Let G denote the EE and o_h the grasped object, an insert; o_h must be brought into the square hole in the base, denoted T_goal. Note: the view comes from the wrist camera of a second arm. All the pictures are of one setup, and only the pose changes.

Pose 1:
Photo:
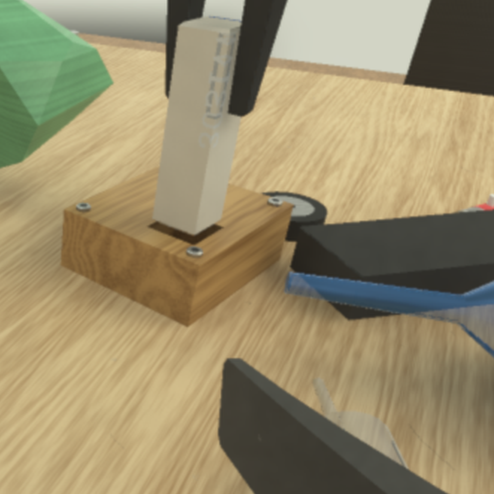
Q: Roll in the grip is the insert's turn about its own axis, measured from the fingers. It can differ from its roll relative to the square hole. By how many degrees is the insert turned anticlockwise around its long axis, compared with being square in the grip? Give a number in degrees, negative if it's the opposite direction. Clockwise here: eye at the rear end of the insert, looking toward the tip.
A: 0
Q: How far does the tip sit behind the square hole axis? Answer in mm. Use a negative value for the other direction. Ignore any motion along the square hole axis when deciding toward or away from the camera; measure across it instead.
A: 0.0

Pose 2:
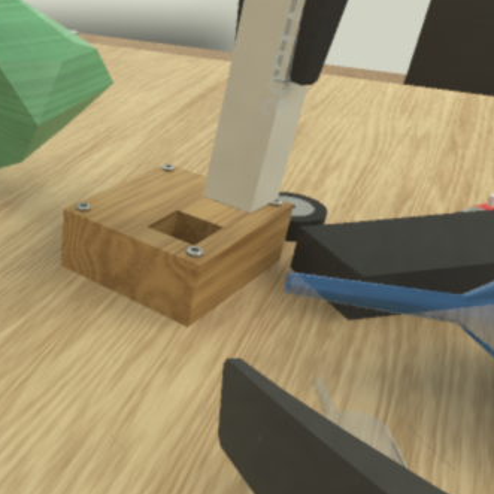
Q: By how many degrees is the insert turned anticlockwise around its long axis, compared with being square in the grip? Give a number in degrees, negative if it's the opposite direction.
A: +26
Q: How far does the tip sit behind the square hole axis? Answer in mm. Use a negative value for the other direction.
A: -7.0

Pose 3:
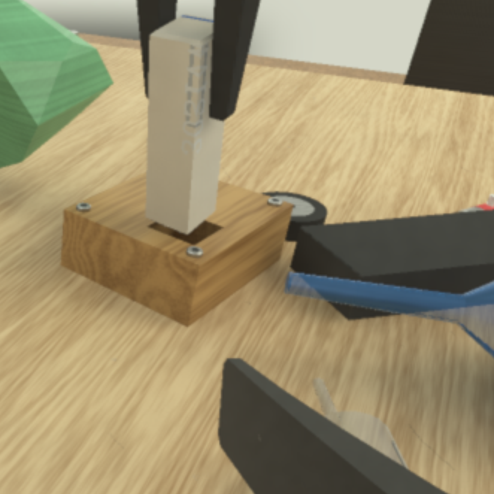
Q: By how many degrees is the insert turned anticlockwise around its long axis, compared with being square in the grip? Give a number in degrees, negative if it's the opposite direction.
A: 0

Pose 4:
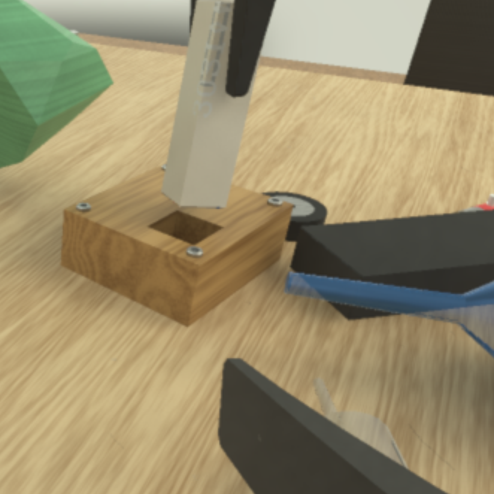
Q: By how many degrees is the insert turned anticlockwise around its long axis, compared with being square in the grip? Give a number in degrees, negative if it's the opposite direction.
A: -4
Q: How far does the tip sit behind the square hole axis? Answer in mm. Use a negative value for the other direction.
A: +7.1

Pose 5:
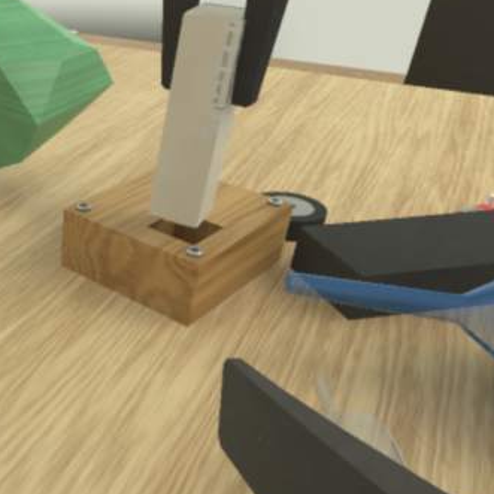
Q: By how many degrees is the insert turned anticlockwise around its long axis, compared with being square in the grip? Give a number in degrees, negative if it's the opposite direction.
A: +14
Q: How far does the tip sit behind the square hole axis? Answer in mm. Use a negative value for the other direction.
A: -3.6
